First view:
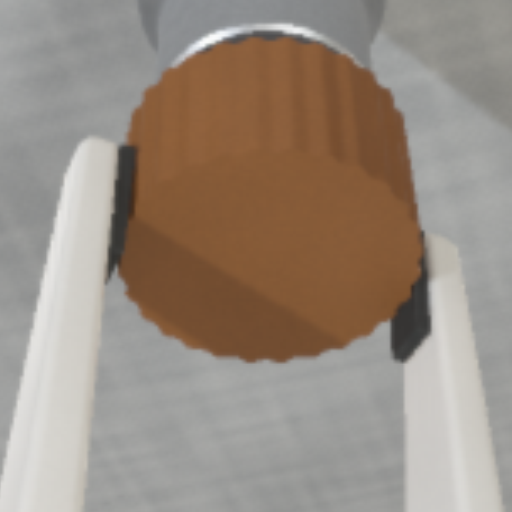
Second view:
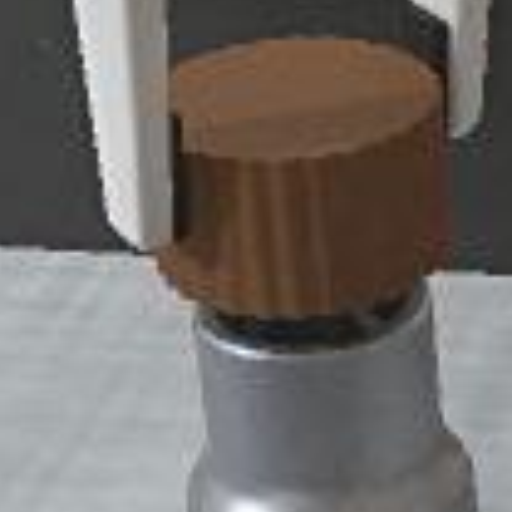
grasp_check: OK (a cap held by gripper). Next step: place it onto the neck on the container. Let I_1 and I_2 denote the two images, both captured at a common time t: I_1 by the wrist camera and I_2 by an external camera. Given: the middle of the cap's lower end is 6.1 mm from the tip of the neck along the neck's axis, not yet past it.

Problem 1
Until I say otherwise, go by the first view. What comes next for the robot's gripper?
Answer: It's lined up and straight, so slide it straight on.
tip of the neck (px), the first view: (265, 117)
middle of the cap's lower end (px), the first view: (266, 150)
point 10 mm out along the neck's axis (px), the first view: (267, 174)
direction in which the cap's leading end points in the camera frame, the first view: [0.00, -0.54, 0.84]
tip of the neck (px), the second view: (311, 298)
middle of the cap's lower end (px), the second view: (305, 249)
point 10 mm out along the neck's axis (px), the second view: (303, 217)
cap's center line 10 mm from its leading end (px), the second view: (296, 166)
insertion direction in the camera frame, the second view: [0.03, 0.85, 0.53]
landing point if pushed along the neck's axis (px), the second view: (310, 298)
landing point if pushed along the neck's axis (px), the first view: (265, 116)
